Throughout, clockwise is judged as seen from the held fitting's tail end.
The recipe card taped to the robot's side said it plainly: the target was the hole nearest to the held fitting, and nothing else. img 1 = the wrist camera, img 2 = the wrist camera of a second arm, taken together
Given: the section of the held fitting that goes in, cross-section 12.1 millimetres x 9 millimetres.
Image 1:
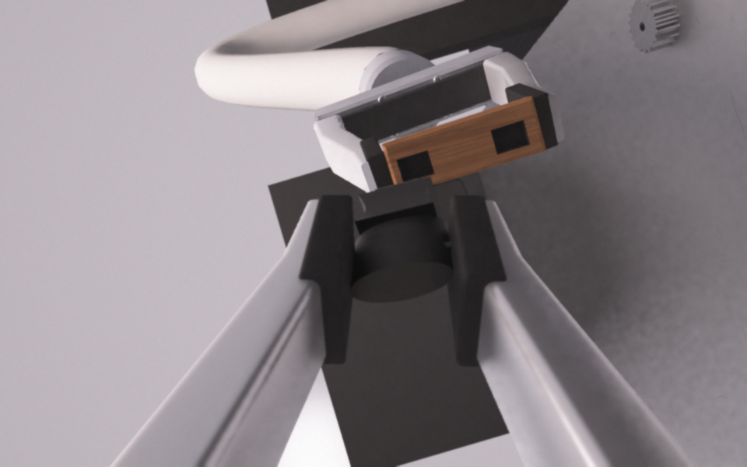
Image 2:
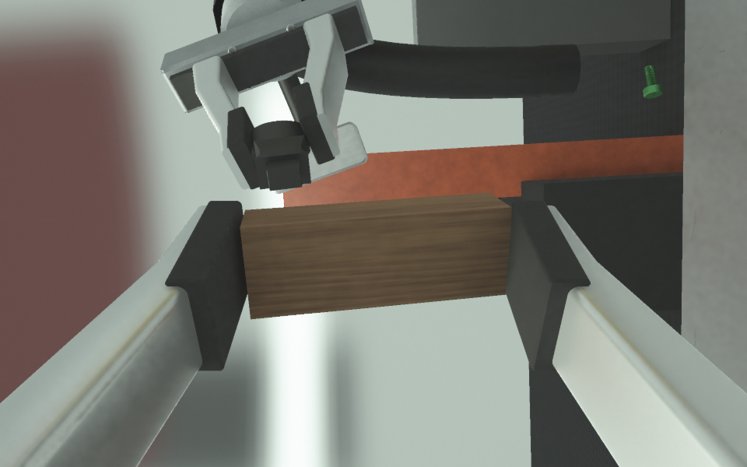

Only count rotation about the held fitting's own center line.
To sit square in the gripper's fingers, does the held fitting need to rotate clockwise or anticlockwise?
clockwise
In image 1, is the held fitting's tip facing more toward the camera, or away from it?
away
